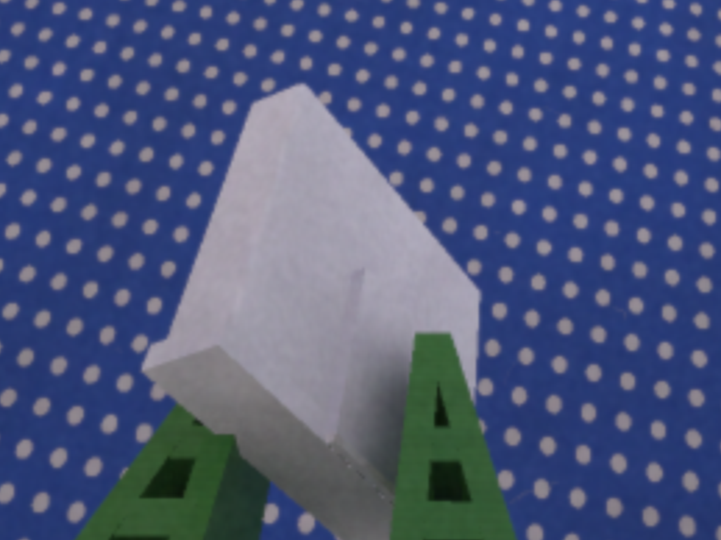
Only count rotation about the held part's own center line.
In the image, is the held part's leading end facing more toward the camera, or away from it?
away

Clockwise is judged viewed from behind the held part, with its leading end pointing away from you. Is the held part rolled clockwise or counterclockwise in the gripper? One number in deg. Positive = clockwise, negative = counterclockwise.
-28

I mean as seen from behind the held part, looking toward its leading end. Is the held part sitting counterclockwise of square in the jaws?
yes
